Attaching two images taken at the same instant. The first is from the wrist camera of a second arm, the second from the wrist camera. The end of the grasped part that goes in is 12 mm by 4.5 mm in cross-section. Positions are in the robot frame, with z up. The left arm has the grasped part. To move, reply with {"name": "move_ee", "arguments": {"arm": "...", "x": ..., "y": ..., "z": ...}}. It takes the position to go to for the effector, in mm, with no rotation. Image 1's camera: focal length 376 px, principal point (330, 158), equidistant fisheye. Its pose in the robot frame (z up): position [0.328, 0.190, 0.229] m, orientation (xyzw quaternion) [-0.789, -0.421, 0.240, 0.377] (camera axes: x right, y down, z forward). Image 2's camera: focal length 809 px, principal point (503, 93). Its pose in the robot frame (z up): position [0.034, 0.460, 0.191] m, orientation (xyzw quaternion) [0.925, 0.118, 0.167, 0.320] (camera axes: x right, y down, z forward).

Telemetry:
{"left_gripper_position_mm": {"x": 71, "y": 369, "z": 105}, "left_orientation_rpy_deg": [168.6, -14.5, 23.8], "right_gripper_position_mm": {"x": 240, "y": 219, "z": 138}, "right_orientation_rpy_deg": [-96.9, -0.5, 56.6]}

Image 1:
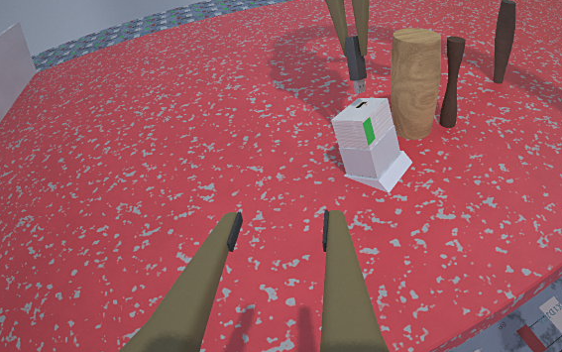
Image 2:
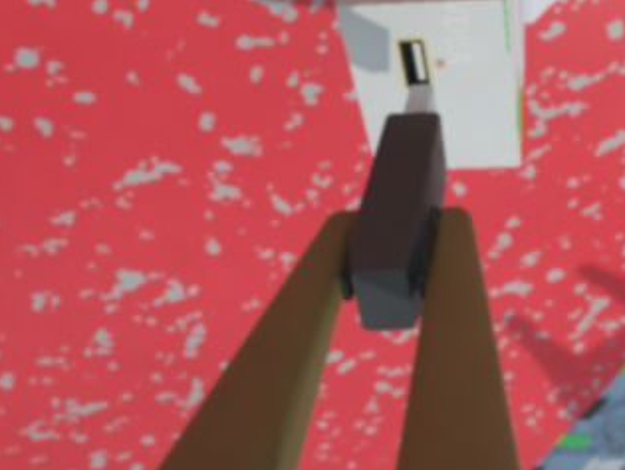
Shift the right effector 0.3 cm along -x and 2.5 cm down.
{"name": "move_ee", "arguments": {"arm": "right", "x": 237, "y": 219, "z": 113}}
